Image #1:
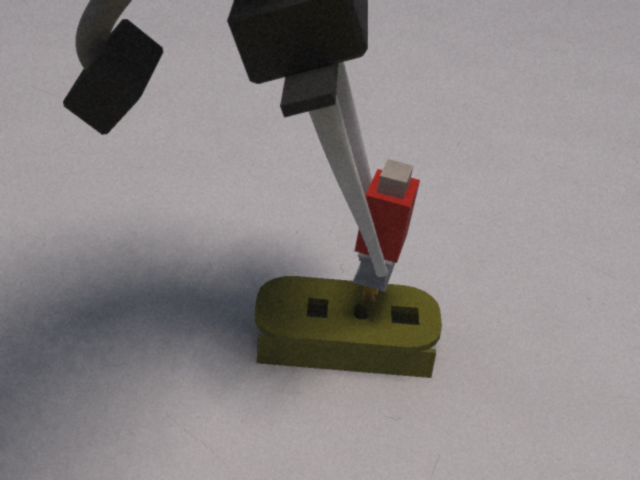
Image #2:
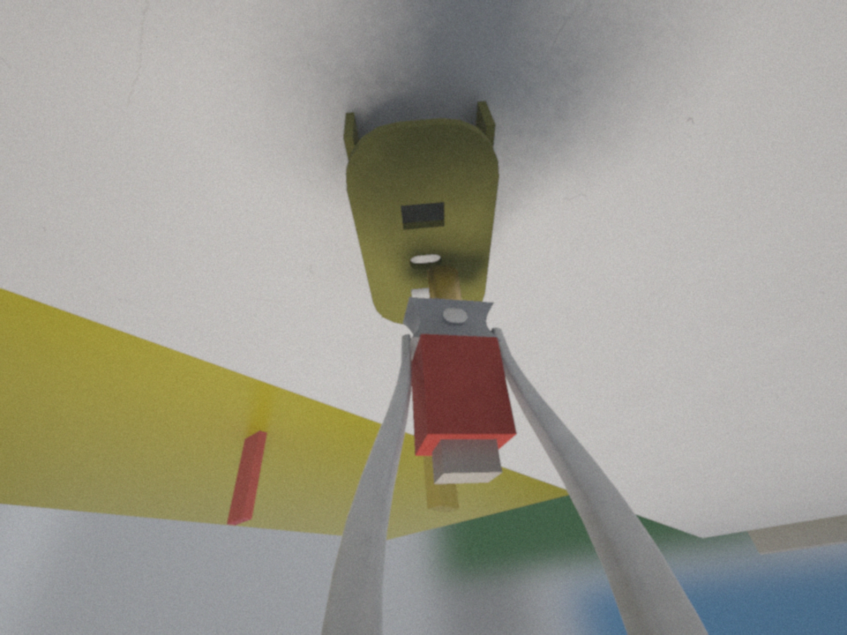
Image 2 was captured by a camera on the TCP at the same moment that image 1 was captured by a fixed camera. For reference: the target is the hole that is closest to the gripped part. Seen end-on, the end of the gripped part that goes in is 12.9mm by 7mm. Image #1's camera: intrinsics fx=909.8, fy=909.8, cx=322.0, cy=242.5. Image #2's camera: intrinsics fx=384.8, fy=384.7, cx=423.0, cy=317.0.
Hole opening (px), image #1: [361, 311]
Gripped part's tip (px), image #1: [368, 300]
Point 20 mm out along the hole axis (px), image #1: [365, 281]
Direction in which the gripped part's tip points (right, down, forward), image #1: [-0.14, 0.80, 0.58]
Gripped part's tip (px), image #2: [442, 271]
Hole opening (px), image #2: [426, 262]
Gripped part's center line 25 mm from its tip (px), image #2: [448, 320]
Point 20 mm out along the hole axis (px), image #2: [430, 298]
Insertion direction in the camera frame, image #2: [-0.08, -0.78, 0.62]
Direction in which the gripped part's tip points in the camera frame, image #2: [-0.06, -0.82, 0.57]
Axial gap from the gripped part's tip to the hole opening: 2.5 mm
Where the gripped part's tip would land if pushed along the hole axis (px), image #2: [441, 267]
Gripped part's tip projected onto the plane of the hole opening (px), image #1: [368, 304]
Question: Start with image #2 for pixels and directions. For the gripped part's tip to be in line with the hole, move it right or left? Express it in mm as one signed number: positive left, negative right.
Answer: 6.2
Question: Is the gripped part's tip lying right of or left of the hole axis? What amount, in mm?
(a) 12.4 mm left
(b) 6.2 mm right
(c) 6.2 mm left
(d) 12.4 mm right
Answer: b
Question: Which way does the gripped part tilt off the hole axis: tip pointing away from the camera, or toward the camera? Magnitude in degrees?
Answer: 3.6° toward
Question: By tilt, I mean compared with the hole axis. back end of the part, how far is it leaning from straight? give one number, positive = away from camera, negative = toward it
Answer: +3.6°
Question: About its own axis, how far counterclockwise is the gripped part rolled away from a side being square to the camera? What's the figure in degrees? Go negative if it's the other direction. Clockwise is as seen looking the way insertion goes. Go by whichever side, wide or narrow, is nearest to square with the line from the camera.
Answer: -17.4
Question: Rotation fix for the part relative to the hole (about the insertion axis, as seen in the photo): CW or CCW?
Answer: CCW
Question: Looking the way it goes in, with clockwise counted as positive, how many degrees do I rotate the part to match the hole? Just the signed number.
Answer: -13.0
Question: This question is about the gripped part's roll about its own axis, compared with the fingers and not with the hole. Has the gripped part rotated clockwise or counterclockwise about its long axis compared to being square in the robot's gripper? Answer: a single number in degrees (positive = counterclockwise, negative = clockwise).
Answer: -13.0
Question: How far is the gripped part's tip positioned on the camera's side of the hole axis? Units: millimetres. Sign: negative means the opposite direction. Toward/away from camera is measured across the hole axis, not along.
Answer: -4.0
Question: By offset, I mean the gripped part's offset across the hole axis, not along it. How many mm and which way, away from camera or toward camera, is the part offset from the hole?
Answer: 4.0 mm away from the camera.
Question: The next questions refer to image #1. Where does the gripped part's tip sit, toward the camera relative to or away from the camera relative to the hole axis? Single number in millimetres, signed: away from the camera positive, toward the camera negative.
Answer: 6.7
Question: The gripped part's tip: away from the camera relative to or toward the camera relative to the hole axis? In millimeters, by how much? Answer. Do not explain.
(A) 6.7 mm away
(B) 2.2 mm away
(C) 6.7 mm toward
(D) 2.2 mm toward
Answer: A
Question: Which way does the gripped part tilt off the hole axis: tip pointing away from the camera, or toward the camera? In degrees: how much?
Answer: 0.8° away
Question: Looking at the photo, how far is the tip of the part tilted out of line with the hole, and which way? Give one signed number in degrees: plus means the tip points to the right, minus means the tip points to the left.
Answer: -3.8°
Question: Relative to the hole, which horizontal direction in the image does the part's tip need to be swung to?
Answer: Right
